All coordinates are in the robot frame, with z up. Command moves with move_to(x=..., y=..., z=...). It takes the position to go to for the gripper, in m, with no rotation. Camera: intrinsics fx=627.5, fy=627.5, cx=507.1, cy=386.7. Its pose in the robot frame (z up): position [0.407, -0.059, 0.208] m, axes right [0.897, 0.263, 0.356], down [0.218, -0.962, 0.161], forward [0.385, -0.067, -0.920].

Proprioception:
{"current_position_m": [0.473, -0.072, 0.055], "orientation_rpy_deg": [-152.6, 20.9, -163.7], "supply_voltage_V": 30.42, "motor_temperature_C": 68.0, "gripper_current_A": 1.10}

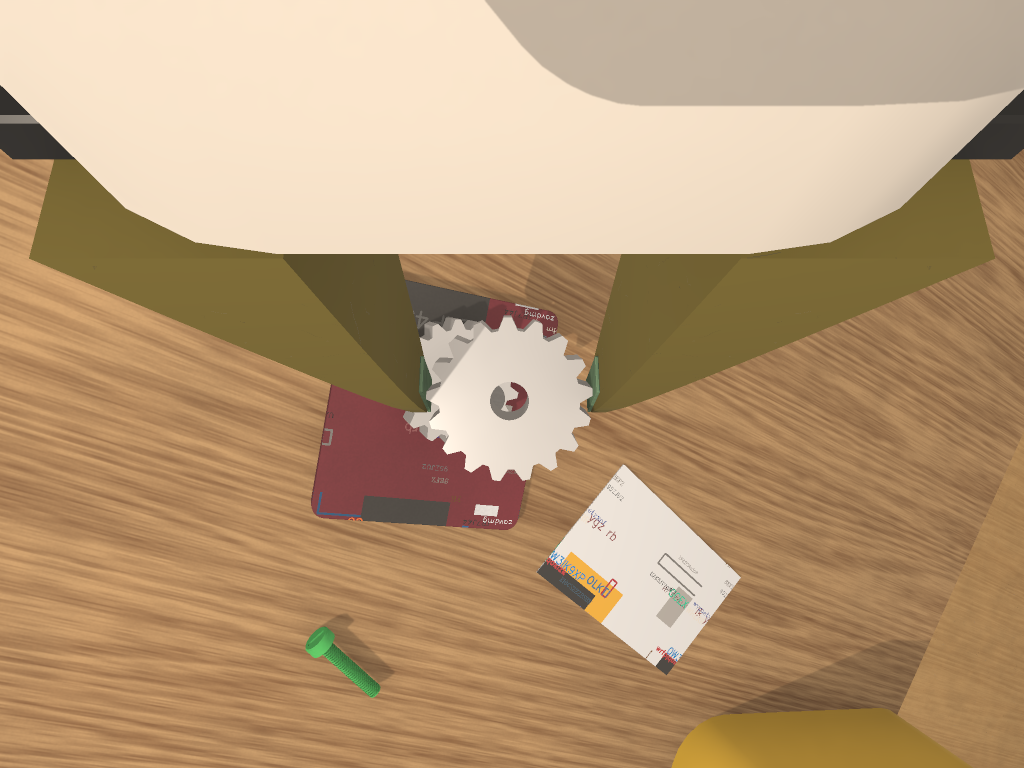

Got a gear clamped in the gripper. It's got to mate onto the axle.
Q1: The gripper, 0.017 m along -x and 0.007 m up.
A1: move_to(x=0.456, y=-0.072, z=0.062)
